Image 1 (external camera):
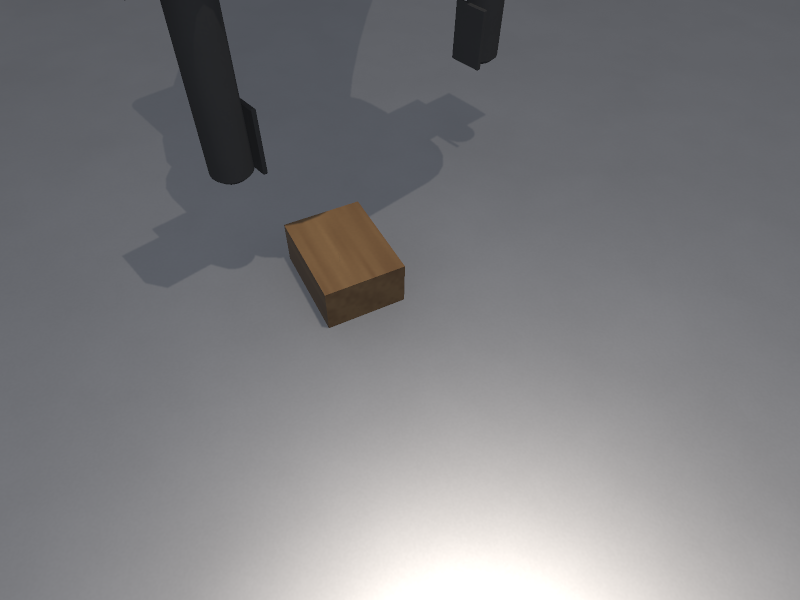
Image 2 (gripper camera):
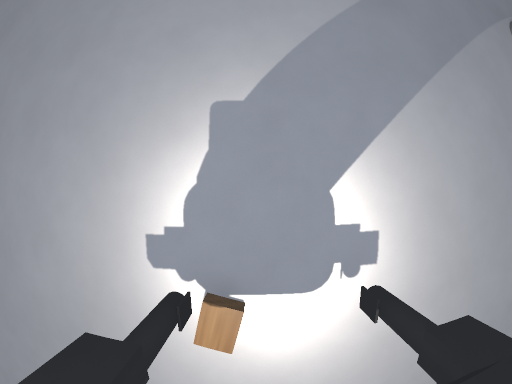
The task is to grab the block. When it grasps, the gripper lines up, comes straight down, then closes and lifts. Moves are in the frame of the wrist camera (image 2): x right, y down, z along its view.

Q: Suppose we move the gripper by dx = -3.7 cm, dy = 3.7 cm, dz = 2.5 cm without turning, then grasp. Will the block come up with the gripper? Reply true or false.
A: true

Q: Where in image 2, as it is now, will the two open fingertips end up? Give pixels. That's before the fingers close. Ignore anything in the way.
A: [152, 330] and [284, 336]

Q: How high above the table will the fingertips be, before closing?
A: 0.8 cm

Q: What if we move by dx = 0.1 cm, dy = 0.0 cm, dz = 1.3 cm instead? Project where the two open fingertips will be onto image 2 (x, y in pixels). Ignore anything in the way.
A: [197, 293] and [352, 288]

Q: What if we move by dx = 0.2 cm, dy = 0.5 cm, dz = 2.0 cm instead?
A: [203, 296] and [350, 291]

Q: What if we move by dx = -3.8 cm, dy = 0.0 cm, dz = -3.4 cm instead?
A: [92, 321] and [299, 337]

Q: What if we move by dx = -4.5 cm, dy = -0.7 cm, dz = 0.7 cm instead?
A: [119, 277] and [275, 284]
